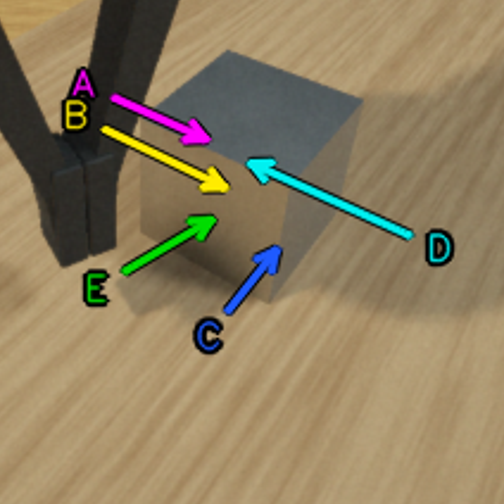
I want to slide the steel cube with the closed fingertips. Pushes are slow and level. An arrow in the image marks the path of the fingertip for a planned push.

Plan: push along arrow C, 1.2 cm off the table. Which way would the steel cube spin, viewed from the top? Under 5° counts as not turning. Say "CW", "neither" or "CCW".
CCW
